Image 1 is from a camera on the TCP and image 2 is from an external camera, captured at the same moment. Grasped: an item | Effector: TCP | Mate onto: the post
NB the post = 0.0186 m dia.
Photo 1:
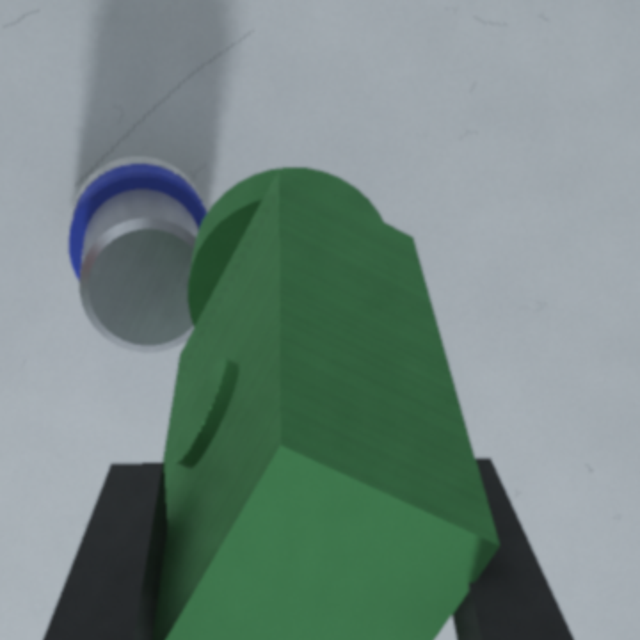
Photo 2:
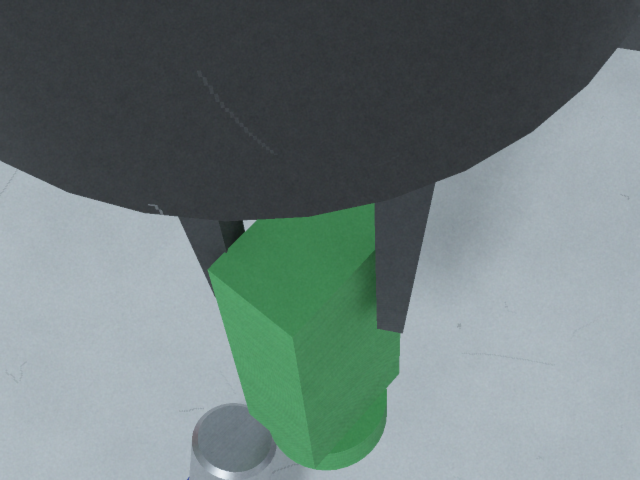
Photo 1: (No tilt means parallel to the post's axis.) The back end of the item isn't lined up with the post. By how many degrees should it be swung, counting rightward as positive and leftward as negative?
+7°

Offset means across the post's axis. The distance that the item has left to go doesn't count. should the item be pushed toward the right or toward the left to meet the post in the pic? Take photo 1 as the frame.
toward the left

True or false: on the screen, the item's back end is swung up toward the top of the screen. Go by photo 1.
False

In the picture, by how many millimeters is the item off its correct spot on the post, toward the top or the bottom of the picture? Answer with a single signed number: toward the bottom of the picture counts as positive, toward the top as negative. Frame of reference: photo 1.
-5.1 mm

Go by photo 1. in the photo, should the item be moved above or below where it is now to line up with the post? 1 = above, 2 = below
2
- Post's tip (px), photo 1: (148, 287)
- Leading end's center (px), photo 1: (293, 263)
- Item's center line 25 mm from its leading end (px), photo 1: (295, 342)
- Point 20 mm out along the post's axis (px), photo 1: (153, 319)
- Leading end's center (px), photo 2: (327, 412)
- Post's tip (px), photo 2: (234, 438)
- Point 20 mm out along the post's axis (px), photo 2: (240, 394)
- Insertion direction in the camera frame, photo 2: [-0.11, 0.58, 0.81]
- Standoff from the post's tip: 12.8 mm
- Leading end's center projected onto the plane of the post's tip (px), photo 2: (320, 439)
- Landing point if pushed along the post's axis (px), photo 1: (280, 247)
